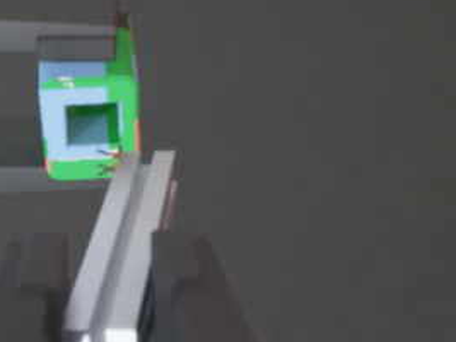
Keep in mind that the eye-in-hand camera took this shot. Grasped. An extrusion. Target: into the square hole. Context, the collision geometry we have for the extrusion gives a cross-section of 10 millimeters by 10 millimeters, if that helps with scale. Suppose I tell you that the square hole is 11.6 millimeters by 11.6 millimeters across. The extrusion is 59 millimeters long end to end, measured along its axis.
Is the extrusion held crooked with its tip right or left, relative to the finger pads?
Right

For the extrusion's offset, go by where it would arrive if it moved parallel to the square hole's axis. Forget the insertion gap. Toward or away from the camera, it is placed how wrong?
Too much toward the camera

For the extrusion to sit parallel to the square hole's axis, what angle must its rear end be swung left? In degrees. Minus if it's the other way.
-10

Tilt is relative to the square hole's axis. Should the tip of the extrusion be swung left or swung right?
It should be swung left.

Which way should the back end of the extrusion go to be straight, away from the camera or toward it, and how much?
Away from the camera, 19 degrees.

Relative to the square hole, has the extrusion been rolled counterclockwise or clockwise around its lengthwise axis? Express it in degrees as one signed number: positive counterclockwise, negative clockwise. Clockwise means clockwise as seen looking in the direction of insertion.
4
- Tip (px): (149, 175)
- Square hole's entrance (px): (93, 125)
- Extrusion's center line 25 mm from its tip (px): (132, 238)
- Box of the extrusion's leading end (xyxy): [121, 150, 177, 199]
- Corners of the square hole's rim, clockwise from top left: (64, 106), (119, 103), (120, 144), (67, 147)
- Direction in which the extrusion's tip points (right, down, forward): [0.16, -0.39, 0.91]
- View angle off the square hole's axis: 40°
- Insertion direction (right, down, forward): [-0.04, -0.66, 0.75]
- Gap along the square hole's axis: 26.2 mm
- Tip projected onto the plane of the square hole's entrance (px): (139, 90)
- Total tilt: 21°
